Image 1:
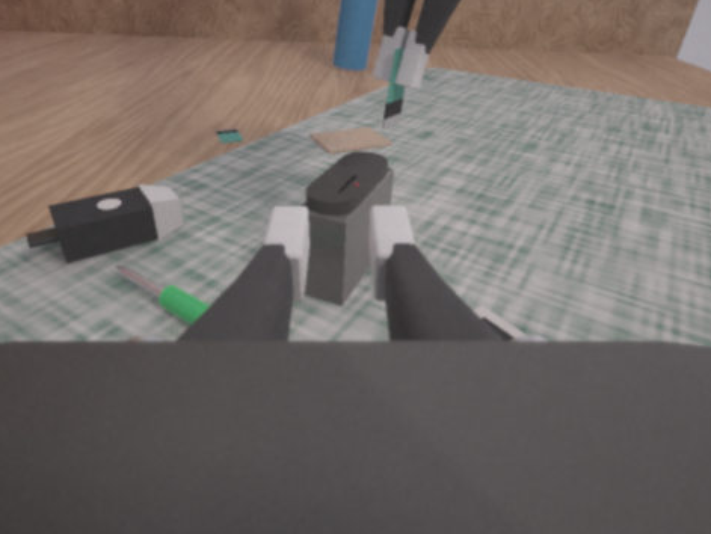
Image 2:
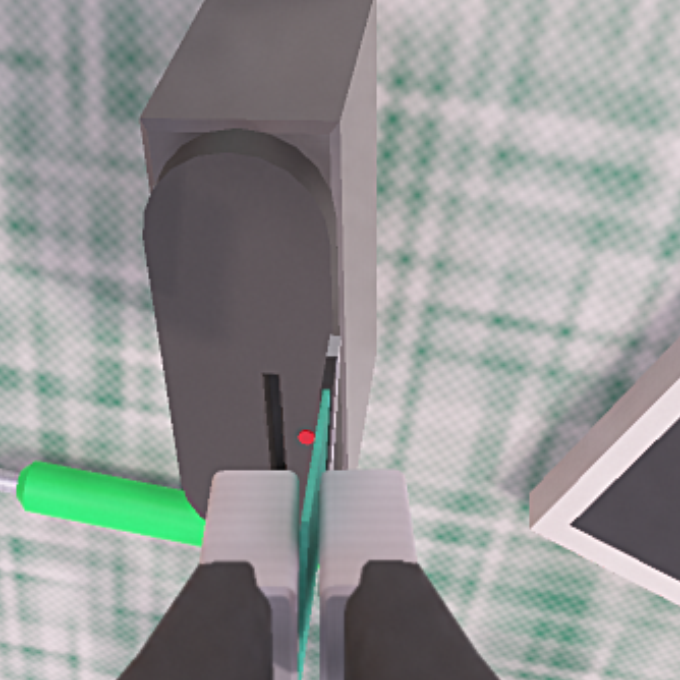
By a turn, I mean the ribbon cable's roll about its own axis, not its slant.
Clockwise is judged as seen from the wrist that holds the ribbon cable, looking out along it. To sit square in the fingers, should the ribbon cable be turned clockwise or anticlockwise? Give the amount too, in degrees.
3° anticlockwise
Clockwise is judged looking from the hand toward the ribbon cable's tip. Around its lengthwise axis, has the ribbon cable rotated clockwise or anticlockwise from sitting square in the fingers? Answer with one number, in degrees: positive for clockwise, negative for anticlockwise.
3
